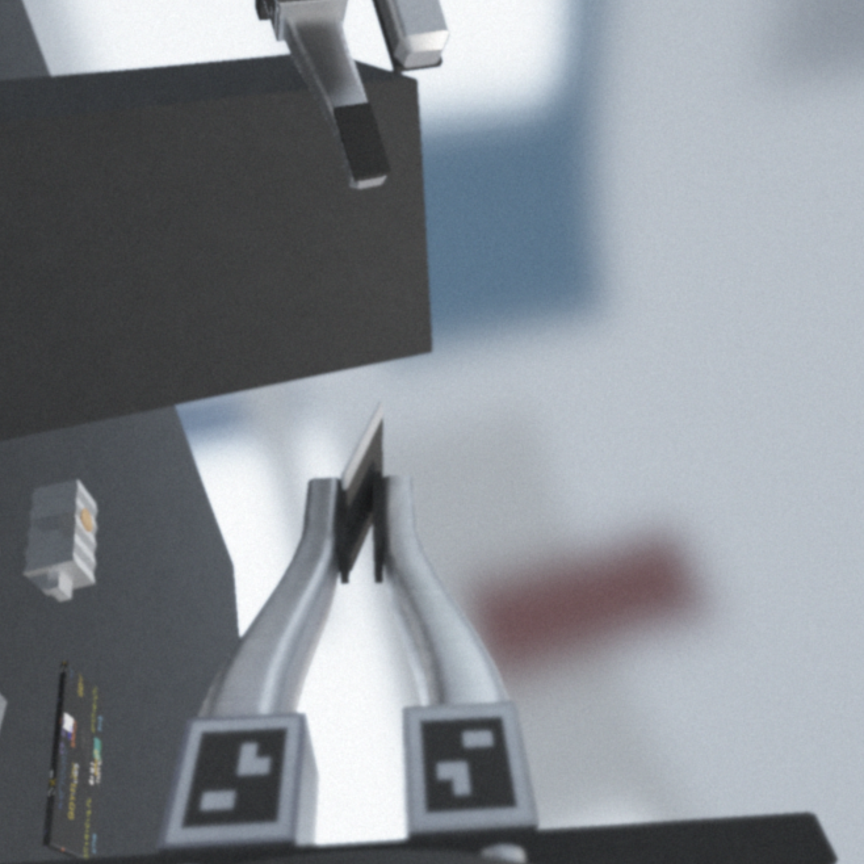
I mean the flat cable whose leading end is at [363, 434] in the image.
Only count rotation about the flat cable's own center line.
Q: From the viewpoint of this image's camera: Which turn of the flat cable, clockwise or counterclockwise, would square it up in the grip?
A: counterclockwise

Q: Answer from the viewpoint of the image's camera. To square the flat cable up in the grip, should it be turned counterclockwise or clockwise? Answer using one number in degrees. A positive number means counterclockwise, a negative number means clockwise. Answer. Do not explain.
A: +17.4

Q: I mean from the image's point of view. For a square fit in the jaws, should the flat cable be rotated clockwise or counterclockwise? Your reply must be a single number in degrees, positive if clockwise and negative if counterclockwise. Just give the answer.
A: -17.4

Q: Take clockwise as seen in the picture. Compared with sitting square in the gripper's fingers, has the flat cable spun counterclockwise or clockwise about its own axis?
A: clockwise
